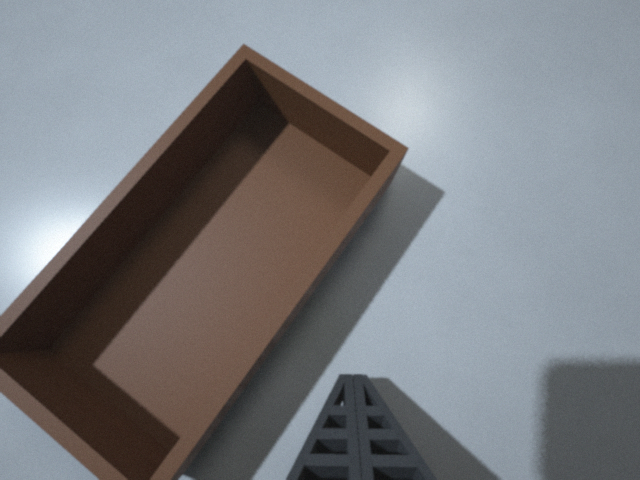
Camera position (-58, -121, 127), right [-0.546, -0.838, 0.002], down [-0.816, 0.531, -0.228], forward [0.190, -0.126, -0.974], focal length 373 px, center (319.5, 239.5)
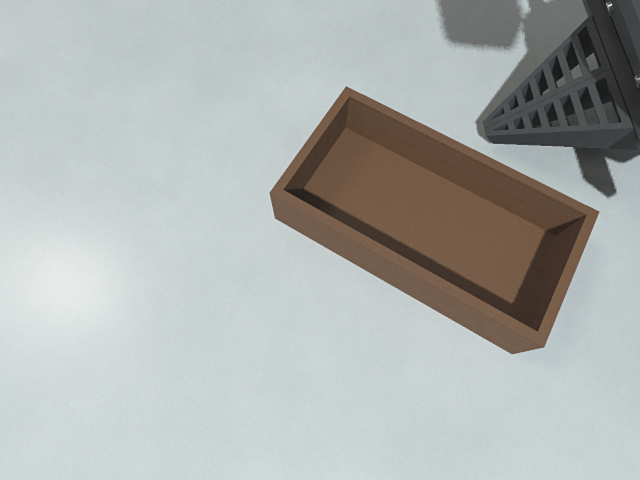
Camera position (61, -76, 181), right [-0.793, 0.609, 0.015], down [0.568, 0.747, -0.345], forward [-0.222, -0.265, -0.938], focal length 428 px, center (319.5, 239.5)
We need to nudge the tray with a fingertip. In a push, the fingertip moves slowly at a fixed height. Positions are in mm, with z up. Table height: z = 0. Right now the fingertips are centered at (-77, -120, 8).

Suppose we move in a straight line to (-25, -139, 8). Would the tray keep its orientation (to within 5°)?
No.

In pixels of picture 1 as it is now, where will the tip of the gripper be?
(312, 213)

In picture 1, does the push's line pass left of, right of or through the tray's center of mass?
Right of it
